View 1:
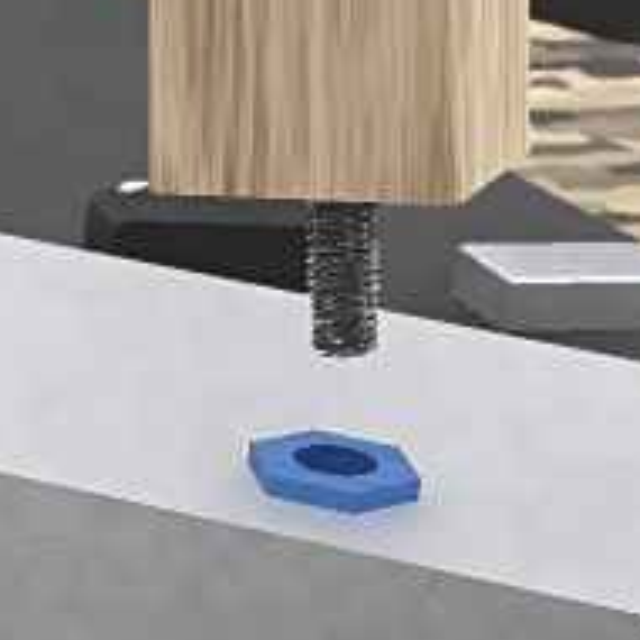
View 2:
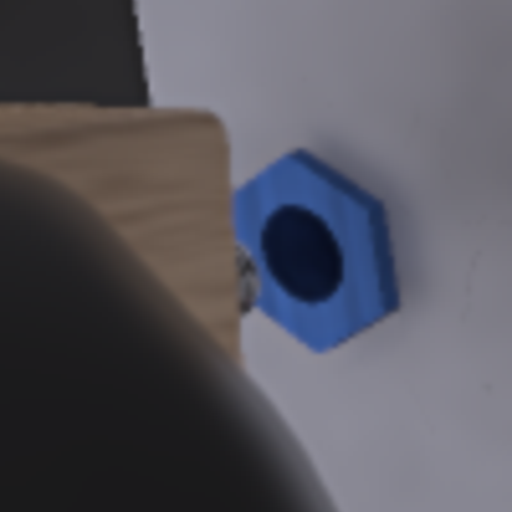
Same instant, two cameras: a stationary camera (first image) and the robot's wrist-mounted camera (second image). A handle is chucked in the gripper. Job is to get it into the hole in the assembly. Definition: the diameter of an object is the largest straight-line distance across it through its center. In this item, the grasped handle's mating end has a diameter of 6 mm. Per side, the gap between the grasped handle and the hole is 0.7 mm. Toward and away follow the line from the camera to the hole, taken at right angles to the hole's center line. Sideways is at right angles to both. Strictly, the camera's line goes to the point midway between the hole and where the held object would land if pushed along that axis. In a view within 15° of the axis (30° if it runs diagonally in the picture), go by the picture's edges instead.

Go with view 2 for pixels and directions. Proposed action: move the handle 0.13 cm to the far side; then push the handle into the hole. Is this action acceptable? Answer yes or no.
No. Tilt the handle's back end 7° toward the bottom of the picture and 5° to the far side, pivoting on its tip. Then make that move, and push it straight in.
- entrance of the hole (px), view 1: [335, 460]
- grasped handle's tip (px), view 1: [343, 350]
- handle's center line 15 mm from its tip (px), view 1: [343, 174]
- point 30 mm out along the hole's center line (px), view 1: [380, 117]
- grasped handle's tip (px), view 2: [228, 277]
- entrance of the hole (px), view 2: [301, 254]
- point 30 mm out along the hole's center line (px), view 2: [11, 367]
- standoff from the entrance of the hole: 0.94 cm
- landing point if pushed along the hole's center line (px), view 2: [311, 245]
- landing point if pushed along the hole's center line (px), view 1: [330, 454]

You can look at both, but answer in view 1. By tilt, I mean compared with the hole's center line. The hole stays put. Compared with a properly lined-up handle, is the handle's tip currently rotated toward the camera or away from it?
The tip is rotated 4° toward the camera.

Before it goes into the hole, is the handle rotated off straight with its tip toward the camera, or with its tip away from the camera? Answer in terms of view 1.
It's rotated with its tip toward the camera.

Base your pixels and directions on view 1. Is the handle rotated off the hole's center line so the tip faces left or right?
right
